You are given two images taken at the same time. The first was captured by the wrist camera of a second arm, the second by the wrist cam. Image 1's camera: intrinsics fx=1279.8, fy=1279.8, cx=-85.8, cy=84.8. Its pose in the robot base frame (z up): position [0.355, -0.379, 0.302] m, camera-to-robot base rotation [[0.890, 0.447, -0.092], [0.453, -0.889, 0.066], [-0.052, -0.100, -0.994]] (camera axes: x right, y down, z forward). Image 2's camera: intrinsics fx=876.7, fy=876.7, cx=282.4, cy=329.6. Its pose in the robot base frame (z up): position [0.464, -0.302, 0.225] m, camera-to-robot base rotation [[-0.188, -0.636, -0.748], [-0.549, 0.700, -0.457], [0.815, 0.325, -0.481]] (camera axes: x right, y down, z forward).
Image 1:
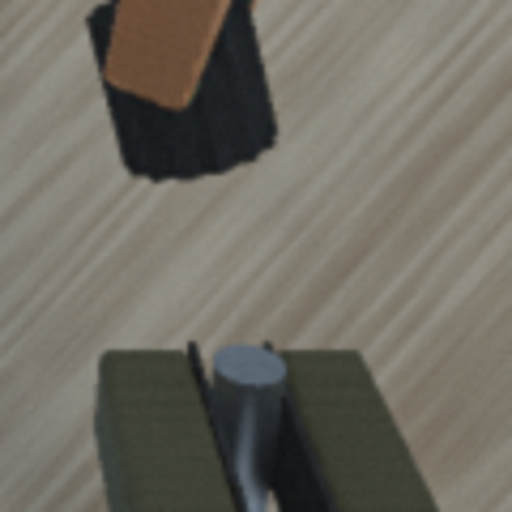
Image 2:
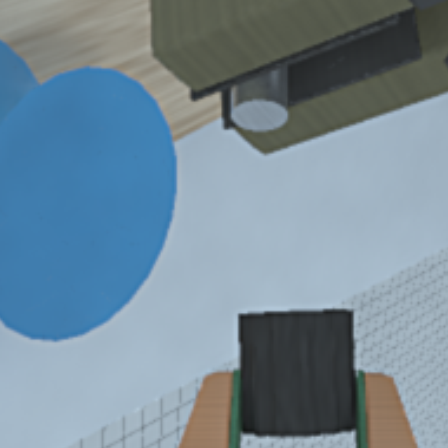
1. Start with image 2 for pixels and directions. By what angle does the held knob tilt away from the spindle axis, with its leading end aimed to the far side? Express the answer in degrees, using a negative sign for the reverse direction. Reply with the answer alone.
-18
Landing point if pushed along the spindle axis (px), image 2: [292, 140]
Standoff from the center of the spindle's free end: 28 mm
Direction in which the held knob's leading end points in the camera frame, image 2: [-0.04, -1.00, 0.01]
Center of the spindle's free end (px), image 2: [259, 116]
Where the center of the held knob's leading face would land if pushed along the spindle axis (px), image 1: [178, 369]
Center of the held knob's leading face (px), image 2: [295, 311]
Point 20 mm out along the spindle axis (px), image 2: [259, 243]
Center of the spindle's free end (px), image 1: [249, 364]
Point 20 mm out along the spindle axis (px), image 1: [268, 208]
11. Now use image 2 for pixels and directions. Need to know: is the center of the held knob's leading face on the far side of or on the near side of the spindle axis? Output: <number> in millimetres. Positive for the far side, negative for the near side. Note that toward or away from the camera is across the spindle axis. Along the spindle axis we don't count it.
7
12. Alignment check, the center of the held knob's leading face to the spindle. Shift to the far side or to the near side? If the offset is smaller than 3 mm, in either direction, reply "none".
Near side
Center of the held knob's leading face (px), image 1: [200, 149]
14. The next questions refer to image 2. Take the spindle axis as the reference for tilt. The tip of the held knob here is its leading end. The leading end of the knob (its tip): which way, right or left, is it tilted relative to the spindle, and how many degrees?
Left, 2°
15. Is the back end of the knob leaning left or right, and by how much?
Right, 2°
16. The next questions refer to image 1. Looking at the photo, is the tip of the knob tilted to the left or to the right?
To the right.
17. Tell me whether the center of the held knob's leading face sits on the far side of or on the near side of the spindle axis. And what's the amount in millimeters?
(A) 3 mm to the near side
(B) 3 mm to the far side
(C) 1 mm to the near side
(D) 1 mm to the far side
A
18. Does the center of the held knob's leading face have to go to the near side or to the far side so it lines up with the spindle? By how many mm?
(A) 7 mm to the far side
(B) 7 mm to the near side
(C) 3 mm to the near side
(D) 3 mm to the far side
D
